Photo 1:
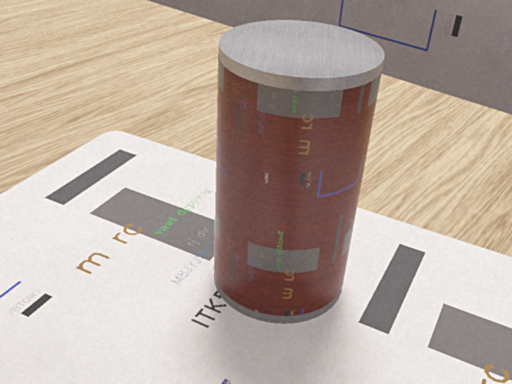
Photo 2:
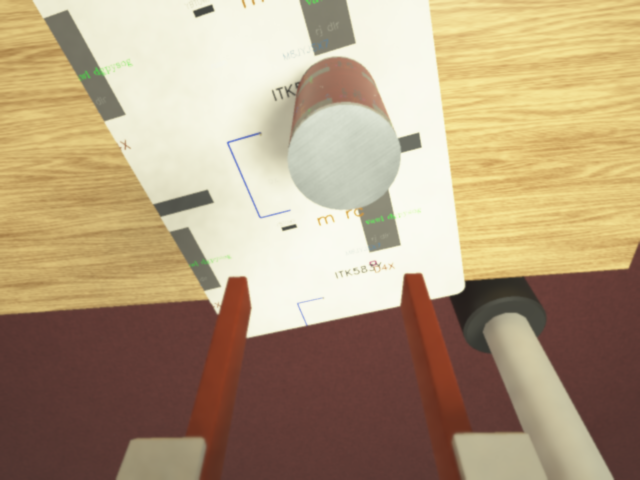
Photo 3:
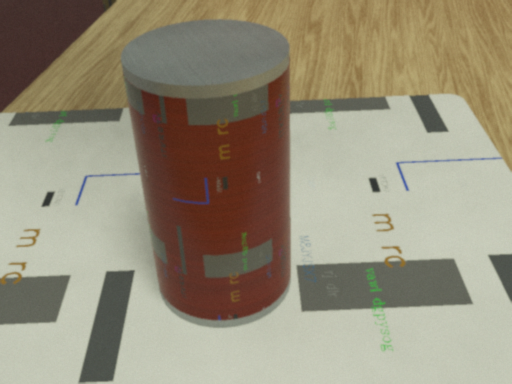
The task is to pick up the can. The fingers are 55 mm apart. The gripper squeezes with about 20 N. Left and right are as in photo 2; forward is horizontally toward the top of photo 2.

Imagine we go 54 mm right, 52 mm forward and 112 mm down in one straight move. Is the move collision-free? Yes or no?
Yes
